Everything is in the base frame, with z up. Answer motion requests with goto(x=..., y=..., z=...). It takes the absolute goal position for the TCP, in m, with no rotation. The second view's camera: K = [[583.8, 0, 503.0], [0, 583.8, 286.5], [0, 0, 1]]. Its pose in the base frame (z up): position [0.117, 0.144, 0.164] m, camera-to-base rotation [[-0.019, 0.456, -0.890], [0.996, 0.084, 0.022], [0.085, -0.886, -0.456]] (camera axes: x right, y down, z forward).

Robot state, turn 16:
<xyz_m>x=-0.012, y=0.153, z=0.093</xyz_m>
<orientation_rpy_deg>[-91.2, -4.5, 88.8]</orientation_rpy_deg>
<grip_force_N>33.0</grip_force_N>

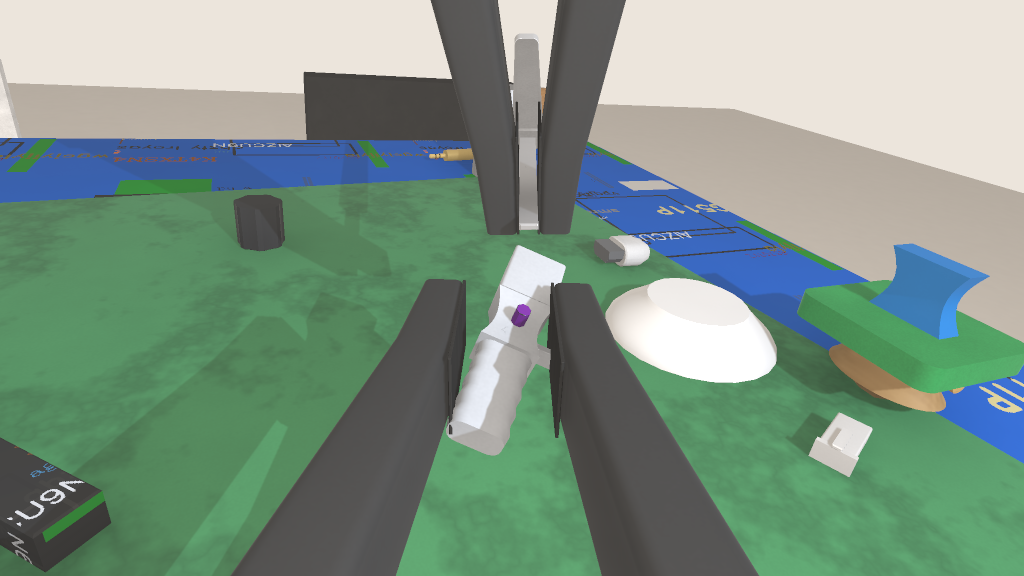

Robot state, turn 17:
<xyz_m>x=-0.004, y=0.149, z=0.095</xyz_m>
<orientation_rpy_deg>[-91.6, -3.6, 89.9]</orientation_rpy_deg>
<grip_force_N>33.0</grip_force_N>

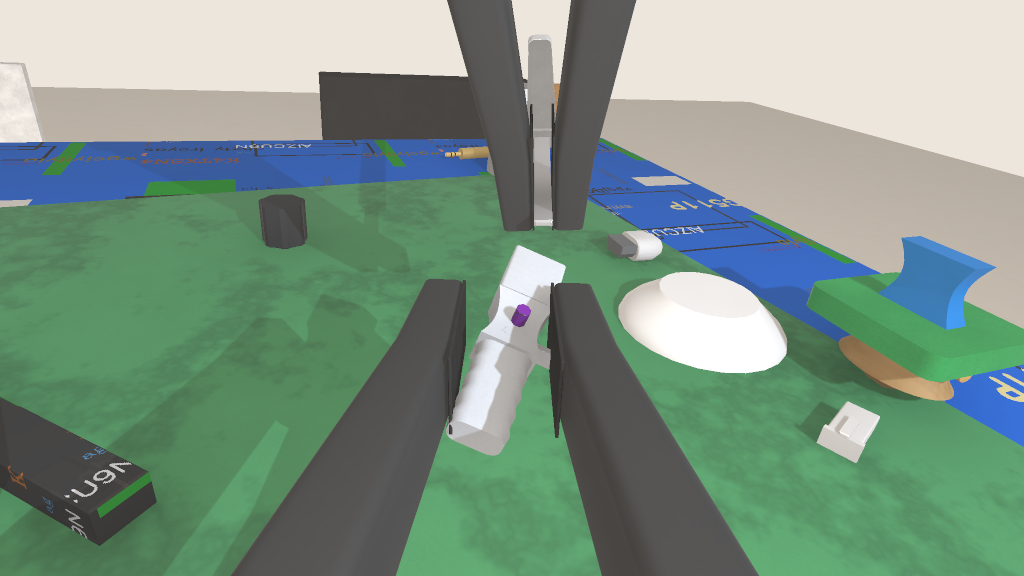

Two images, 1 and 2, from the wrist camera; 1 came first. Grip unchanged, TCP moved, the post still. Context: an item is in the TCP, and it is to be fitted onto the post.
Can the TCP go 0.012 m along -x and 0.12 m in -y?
goto(x=-0.016, y=0.029, z=0.095)
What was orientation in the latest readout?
[-91.6, -3.6, 89.9]
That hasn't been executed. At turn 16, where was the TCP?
x=-0.012, y=0.153, z=0.093
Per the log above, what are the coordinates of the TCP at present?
x=-0.004, y=0.149, z=0.095
